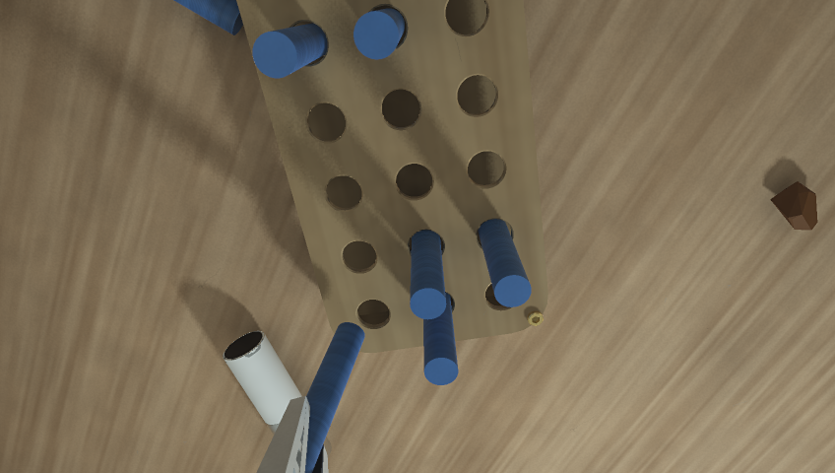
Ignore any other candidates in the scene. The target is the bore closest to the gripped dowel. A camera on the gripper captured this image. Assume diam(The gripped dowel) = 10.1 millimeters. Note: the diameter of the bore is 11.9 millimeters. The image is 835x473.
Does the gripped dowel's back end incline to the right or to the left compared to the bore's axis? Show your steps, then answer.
Leading end at (350,332)
30 mm back along its center line: (321,403)
If it were straight, that would be at (339,390)
The difference has a component of 16.1 px to the left
At about 3.36 px/mm, that's 16.1 / 3.36 = 4.8 mm
Its back end leans asin(4.8 / 30) = 9° that way, so its leading end points to the right
Answer: left
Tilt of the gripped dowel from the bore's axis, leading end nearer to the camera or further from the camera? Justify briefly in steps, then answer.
If it were straight, the gripped dowel would be seen about 35° from end-on
It's seen about 49° from end-on
Its back end leans 49 - 35 = 14° further from the camera, so its leading end points nearer to the camera
Answer: nearer
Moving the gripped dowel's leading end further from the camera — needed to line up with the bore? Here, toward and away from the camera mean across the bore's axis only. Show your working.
Leading end at (350,332), bore at (373,314)
Gap along the axis ≈ 9.9 mm
Pushed straight in, it lands at (354,317)
Its miss has a component of 6.0 px further from the camera
Scale that way ≈ 2.33 px/mm
Offset = 6.0 / 2.33 = 2.6 mm
Answer: no
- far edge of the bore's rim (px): (370,327)
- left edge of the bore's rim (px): (357,311)
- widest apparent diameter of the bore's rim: 33 px
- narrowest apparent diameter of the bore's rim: 28 px
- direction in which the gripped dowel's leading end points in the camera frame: [0.21, -0.57, 0.79]
